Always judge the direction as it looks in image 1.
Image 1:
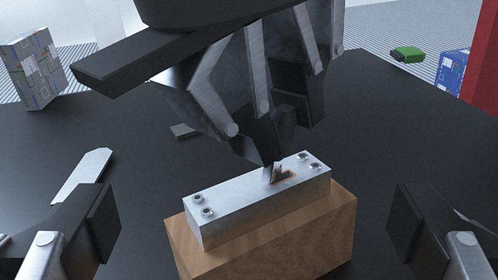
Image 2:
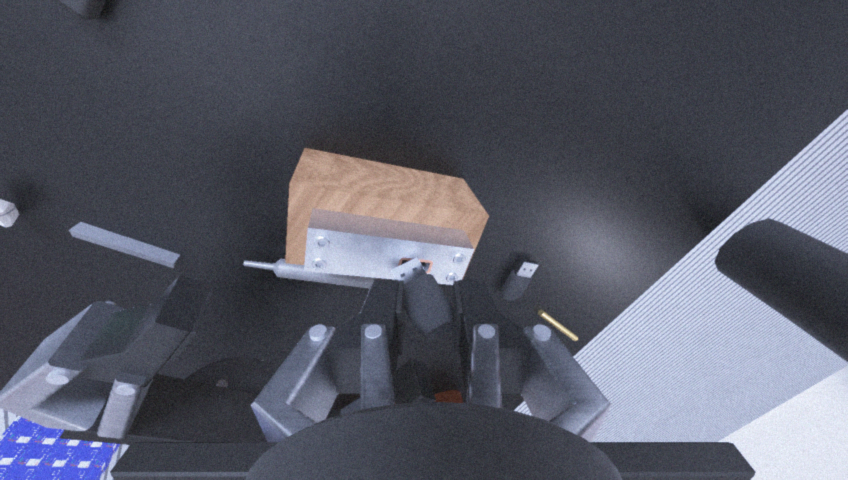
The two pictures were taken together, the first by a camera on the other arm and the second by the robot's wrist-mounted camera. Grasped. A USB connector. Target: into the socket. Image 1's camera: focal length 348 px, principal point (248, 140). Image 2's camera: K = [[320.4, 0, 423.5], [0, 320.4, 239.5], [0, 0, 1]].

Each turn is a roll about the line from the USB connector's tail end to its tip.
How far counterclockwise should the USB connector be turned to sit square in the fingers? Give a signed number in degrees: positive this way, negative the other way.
-14
